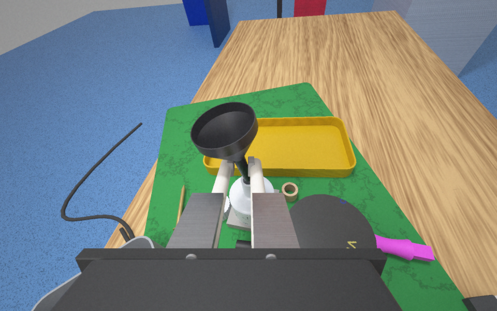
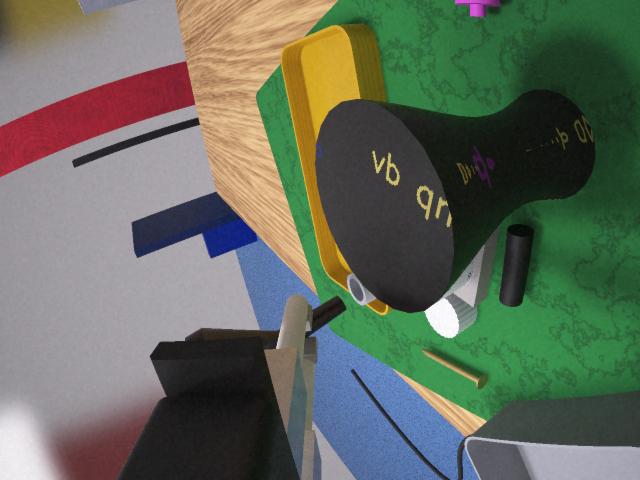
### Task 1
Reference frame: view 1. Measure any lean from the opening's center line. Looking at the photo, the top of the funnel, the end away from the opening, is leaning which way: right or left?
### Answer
left

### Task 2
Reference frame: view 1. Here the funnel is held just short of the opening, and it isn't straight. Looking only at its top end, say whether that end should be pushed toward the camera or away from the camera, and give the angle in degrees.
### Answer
Toward the camera, 2°

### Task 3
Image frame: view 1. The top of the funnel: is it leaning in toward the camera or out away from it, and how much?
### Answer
Out away from the camera, 2 degrees

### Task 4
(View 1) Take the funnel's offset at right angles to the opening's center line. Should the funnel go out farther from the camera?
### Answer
Yes
